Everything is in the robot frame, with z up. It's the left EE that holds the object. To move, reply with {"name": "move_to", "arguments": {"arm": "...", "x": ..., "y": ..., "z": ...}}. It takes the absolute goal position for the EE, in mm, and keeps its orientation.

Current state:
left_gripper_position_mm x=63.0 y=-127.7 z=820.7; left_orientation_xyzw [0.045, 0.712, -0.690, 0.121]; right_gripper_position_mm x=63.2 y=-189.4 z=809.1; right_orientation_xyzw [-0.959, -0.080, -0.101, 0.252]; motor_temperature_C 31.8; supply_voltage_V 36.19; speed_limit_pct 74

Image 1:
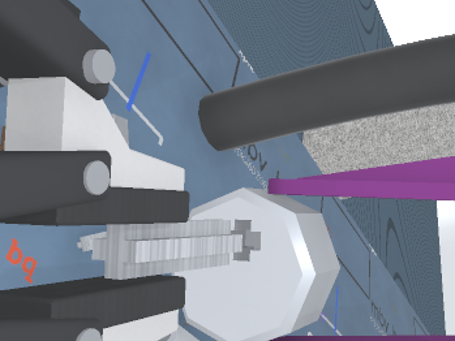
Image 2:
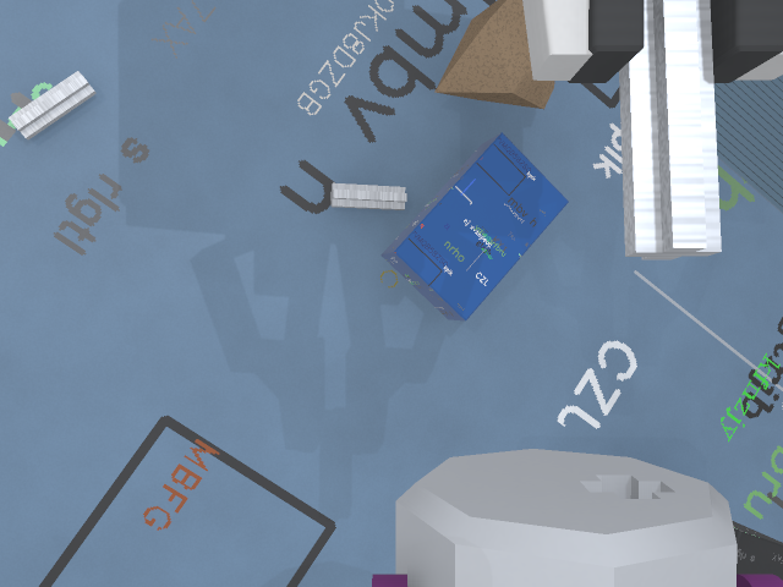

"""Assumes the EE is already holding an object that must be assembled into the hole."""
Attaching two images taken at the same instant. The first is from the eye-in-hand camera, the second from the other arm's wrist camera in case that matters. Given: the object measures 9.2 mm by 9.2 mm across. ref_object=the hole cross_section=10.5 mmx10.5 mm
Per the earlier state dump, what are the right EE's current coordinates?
x=63.2 y=-189.4 z=809.1
